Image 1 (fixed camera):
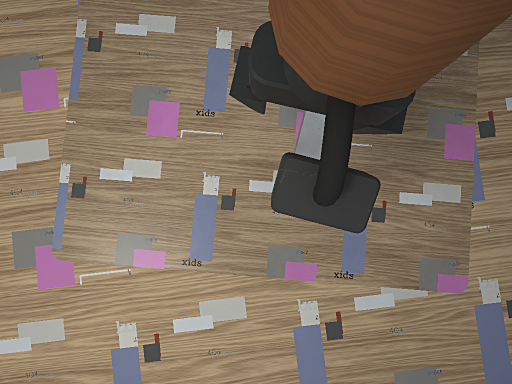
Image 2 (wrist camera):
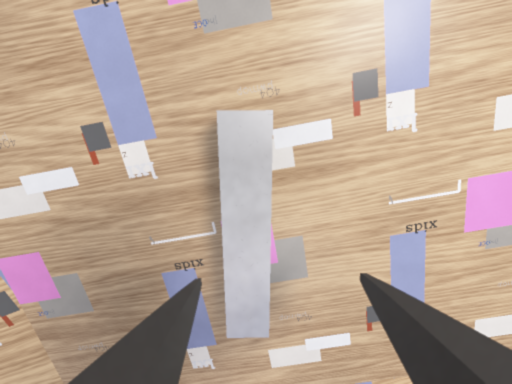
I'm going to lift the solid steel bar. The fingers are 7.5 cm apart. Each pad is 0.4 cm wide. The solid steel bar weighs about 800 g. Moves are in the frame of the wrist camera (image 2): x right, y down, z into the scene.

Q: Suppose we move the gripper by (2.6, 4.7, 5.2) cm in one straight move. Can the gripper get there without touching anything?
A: No

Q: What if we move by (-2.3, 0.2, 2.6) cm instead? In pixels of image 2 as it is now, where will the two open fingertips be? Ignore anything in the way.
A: (173, 266) and (300, 262)

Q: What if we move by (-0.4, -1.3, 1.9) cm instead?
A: (203, 245) and (337, 241)

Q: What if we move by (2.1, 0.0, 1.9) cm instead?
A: (247, 267) and (382, 263)

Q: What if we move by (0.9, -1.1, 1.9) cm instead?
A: (225, 248) and (359, 244)

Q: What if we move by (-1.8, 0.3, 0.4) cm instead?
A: (165, 284) and (318, 279)

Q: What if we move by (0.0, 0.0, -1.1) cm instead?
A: (195, 291) and (372, 286)
